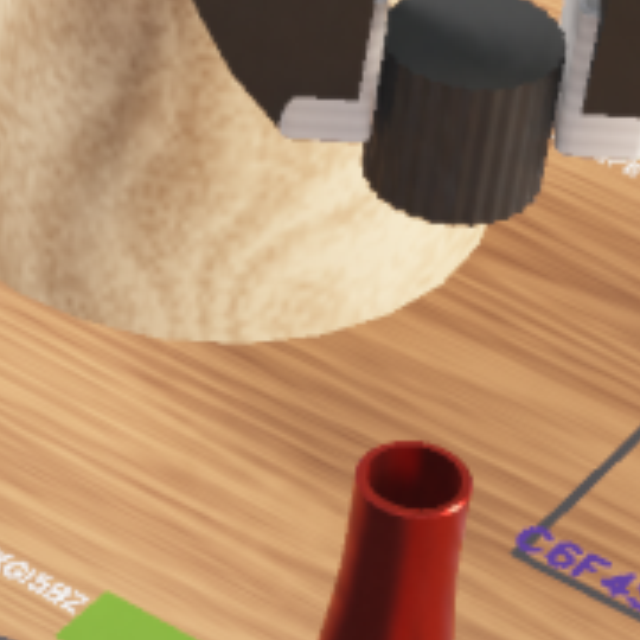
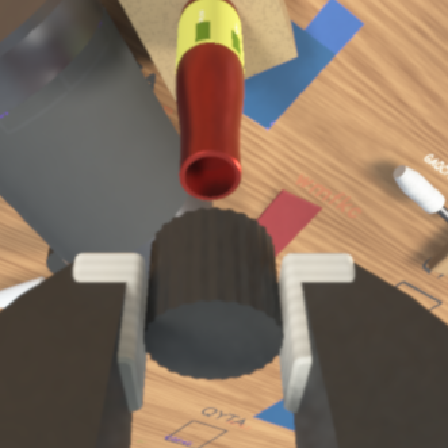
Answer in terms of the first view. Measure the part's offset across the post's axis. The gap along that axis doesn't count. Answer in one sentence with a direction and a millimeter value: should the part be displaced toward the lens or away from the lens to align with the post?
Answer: It should be displaced 11.1 mm toward the lens.
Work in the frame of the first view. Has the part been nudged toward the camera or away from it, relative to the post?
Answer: Away from it
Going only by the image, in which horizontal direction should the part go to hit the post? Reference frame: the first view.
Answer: Rightward
